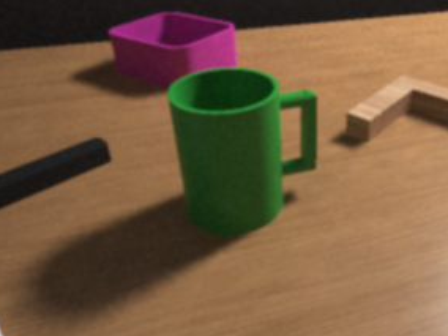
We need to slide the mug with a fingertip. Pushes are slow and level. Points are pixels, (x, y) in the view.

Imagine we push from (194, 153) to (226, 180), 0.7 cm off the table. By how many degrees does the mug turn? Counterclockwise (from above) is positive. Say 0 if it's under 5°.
0
